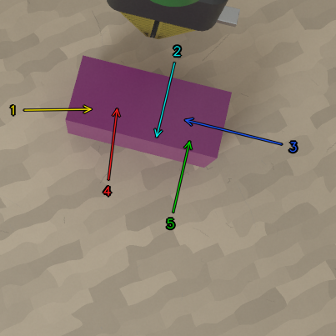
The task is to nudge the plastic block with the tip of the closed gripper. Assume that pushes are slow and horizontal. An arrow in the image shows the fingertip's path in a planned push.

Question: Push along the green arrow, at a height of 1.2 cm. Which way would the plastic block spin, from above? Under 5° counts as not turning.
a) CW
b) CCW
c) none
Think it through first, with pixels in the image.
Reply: The push goes from (173, 212) to (189, 141).
In the image, it goes mostly up.
The center of mass is at (145, 113). Projected to the push's height, it's at (144, 117).
The push's line passes right of the center of mass.
Pushing up, right of the center of mass, turns it counterclockwise.
Answer: b
